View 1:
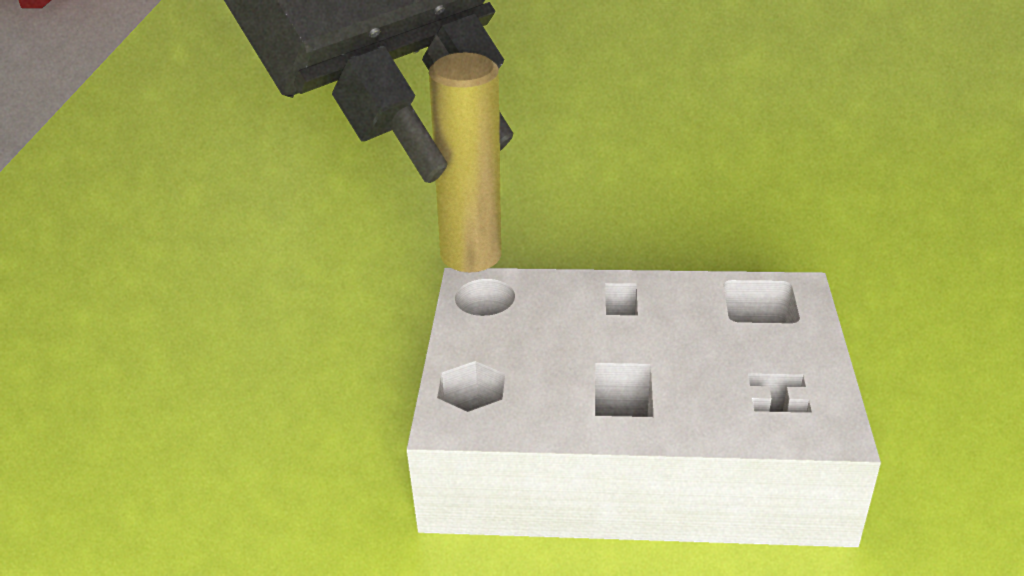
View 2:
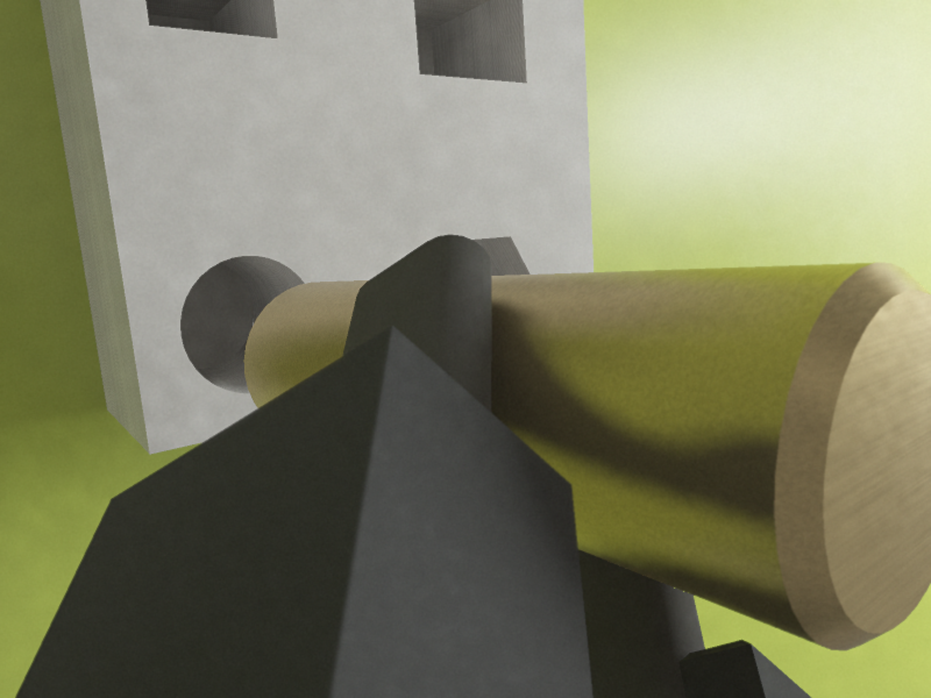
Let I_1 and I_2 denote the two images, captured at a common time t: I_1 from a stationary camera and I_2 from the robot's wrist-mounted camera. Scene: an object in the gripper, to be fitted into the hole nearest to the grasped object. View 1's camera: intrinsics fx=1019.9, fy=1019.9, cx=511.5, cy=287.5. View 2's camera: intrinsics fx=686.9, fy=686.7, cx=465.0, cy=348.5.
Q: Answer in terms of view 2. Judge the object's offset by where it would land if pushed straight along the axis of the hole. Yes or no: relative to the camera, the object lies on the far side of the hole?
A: Yes

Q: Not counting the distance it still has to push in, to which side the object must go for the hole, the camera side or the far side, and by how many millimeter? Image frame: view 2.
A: To the camera side, 4 mm.

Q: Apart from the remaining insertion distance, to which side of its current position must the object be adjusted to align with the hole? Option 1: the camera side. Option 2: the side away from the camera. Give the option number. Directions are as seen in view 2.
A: 1

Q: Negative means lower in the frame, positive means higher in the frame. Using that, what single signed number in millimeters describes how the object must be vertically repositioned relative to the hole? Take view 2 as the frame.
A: +4 mm

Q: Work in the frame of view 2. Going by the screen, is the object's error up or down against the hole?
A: The error is down on the screen.

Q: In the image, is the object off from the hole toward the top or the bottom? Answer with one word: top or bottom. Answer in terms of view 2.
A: bottom

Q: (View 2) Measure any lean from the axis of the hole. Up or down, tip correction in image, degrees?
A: Up 2.3°

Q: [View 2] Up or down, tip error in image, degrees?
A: Down 2.3°

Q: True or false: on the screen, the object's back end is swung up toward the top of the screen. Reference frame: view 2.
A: True
